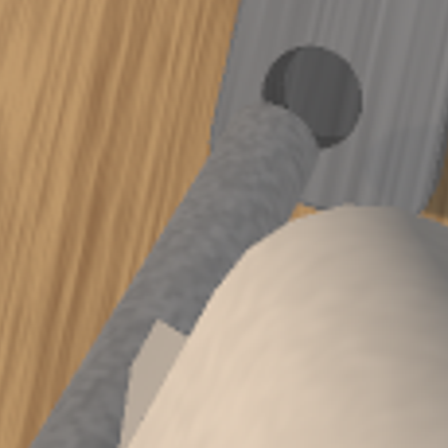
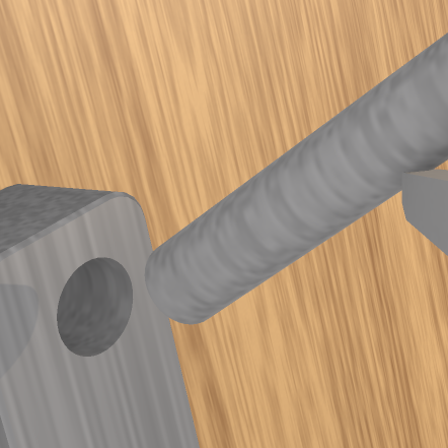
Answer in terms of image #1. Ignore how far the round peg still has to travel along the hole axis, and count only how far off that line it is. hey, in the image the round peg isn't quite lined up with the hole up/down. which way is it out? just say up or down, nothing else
down
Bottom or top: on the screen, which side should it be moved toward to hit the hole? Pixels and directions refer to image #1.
top
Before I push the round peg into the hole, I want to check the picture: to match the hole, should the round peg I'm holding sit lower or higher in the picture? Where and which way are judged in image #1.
higher
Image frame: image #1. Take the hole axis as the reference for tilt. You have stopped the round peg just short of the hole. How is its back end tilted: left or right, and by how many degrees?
Left, 11°
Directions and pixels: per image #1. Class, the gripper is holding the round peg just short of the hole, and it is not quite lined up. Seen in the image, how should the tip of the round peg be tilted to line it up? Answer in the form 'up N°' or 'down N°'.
down 29°
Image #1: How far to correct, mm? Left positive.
-2 mm
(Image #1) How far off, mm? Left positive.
2 mm
